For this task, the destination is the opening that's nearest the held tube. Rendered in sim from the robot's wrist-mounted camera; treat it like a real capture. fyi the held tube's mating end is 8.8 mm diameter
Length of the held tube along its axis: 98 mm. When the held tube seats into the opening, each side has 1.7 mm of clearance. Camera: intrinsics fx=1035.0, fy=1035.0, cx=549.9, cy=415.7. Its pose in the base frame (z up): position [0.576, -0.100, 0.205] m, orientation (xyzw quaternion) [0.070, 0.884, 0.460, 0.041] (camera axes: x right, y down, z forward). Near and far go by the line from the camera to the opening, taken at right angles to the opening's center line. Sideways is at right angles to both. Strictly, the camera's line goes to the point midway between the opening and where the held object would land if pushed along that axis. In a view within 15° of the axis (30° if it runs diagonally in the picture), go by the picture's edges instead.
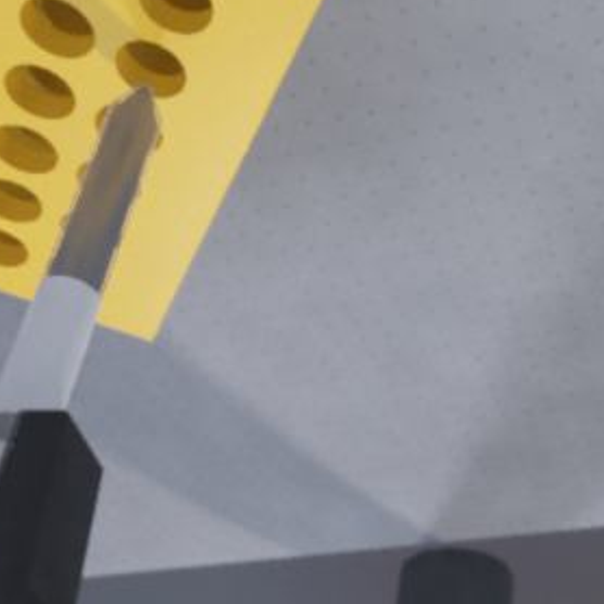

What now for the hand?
It's lined up and straight, so slide it straight in.
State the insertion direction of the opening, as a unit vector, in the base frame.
[0.00, 0.00, -1.00]
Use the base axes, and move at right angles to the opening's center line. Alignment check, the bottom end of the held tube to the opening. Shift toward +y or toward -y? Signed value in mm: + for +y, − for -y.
-1
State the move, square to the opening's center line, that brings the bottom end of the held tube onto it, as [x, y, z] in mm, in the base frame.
[-0.3, -0.8, 0.0]
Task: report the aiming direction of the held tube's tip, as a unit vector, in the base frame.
[0.00, 0.00, -1.00]
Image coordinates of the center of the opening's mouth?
[150, 70]
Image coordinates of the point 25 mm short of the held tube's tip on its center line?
[109, 187]
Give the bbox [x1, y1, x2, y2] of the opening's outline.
[114, 40, 186, 98]
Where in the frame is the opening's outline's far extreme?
[142, 94]
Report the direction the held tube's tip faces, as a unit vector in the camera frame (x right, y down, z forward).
[0.01, -0.82, 0.57]
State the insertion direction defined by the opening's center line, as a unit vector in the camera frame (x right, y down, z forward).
[0.01, -0.82, 0.57]
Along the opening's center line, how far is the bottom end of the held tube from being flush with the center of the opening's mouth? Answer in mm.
4 mm
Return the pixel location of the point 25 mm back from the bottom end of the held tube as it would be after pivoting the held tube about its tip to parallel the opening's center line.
[110, 187]
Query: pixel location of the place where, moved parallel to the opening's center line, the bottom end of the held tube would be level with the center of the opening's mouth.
[151, 74]
